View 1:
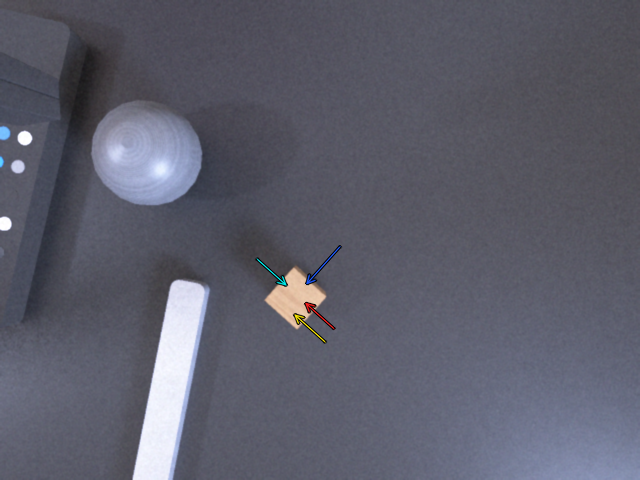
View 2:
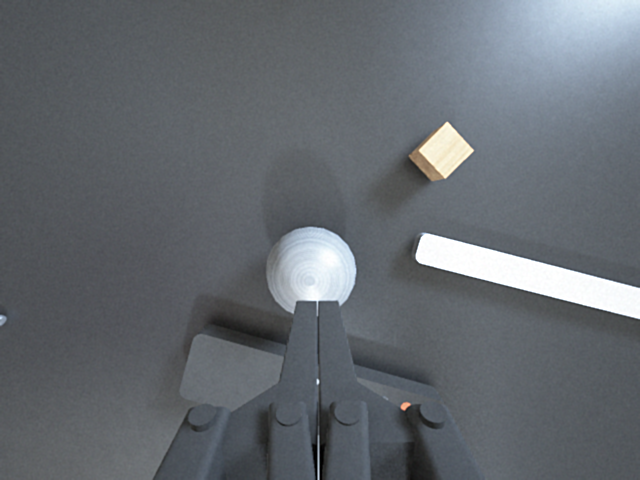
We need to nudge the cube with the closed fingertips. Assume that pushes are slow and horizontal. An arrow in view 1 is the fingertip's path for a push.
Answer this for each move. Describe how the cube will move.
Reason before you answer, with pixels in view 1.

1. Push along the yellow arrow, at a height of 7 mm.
Center of mass: (296, 295)
Path: (325, 341) to (295, 315)
Looking along the push, its line passes 9 mm left of the center of mass.
Pushing on the left turns it clockwise.
Answer: It slides, and turns clockwise by about 45° (seen from above).
